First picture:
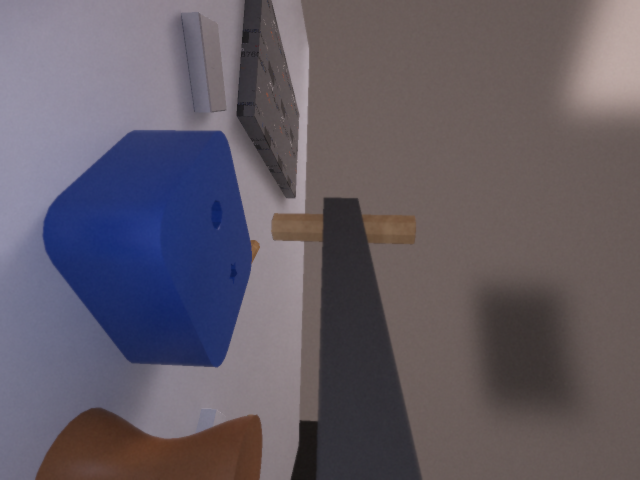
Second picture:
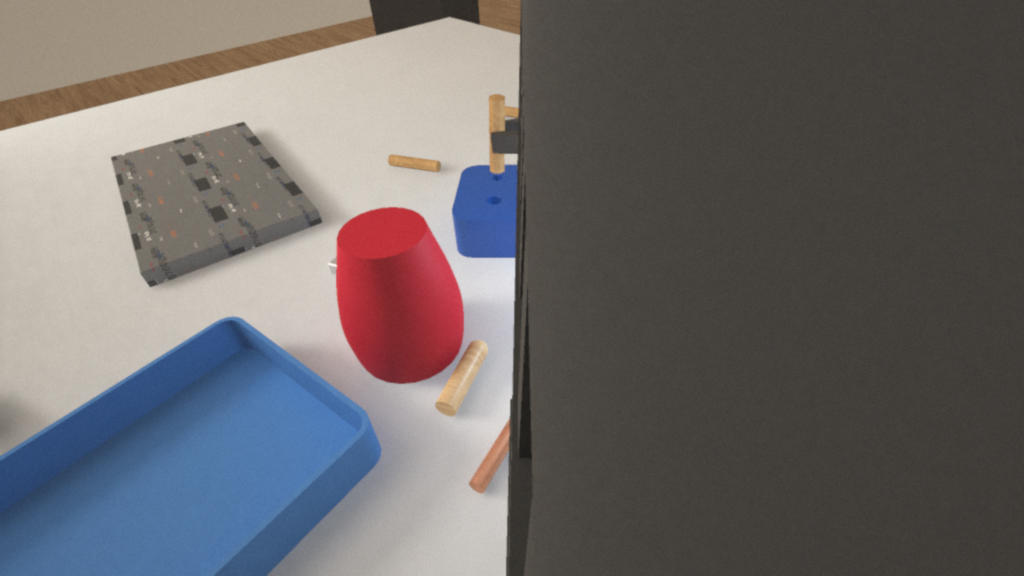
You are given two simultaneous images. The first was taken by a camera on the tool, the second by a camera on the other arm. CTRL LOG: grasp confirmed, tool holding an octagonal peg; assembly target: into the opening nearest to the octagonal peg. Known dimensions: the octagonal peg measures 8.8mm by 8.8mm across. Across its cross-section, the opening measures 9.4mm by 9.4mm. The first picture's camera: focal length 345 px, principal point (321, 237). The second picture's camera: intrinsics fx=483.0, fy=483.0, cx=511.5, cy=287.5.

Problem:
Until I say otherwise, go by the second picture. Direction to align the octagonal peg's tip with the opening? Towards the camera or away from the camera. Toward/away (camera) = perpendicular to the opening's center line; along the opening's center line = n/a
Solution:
Towards
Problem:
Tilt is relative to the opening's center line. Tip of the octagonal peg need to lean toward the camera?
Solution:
Yes
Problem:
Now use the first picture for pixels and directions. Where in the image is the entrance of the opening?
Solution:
(217, 214)
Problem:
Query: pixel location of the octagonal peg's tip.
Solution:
(274, 227)
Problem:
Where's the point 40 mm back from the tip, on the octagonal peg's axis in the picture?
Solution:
(398, 229)
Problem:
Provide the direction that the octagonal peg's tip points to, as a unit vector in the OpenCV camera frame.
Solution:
[-0.99, -0.03, 0.14]
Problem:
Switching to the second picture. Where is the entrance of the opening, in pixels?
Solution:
(494, 200)
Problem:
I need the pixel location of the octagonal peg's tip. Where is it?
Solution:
(497, 169)
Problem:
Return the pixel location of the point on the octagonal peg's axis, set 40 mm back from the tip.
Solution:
(496, 105)
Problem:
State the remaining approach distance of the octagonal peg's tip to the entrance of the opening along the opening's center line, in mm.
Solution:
20 mm
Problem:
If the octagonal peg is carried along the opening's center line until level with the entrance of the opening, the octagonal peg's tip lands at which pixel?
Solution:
(499, 198)
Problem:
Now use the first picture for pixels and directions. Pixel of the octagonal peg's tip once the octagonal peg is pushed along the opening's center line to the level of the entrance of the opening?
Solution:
(216, 225)
